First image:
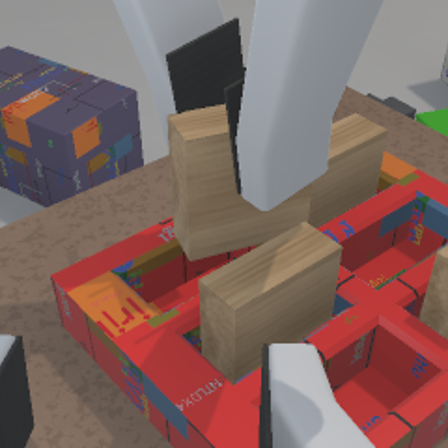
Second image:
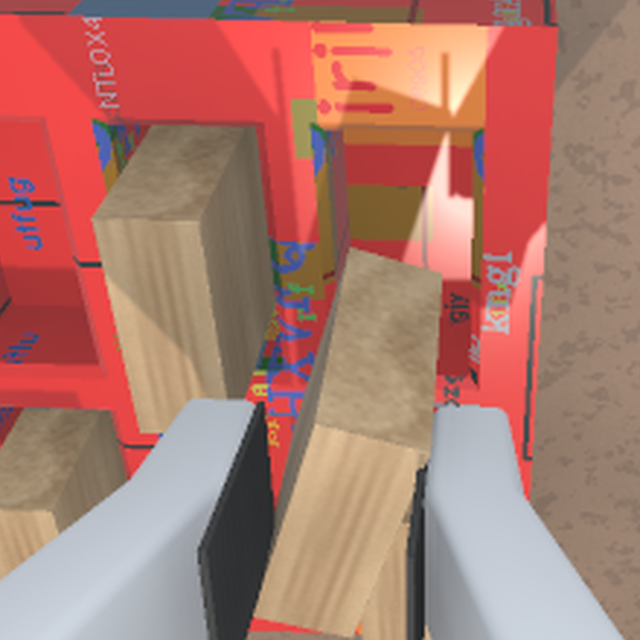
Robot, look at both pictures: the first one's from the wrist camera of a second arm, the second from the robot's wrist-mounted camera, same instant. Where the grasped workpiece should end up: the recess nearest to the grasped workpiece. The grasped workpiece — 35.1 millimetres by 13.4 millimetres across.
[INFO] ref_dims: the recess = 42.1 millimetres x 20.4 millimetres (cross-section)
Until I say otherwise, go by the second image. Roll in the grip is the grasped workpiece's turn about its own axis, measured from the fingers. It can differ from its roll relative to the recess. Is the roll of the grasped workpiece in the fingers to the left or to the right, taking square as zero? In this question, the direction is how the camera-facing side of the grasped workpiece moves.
right
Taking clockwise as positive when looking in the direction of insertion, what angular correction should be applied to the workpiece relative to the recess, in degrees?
-18°
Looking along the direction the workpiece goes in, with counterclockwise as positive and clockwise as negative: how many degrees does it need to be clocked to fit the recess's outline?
18°
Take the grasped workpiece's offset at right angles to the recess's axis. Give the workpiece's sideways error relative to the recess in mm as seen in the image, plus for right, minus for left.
-3.2 mm
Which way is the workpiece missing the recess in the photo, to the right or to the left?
It's missing it to the left.
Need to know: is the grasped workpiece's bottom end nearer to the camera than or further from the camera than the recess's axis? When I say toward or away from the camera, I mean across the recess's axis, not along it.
further
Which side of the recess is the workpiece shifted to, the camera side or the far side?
The far side, 11.7 mm.
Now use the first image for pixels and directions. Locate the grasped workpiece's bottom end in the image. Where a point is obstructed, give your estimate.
(240, 233)
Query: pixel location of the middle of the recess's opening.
(199, 258)
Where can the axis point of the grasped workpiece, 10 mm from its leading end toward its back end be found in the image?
(241, 203)
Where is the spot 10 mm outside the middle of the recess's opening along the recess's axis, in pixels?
(198, 230)
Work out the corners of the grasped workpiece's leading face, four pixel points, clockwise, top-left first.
(173, 233), (286, 206), (307, 232), (189, 261)
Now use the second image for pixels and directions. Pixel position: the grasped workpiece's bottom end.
(364, 354)
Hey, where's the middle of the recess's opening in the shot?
(401, 267)
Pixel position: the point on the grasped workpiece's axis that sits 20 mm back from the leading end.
(349, 447)
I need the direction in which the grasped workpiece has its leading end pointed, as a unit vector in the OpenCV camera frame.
[0.02, -0.61, 0.80]
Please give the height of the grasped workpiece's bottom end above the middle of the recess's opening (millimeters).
6.9
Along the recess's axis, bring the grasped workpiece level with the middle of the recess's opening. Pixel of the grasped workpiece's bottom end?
(369, 327)
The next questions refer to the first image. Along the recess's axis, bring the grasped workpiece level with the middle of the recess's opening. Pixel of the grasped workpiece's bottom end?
(240, 251)
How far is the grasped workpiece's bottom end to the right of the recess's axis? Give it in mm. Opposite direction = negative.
11.8
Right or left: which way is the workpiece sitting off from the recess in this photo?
right
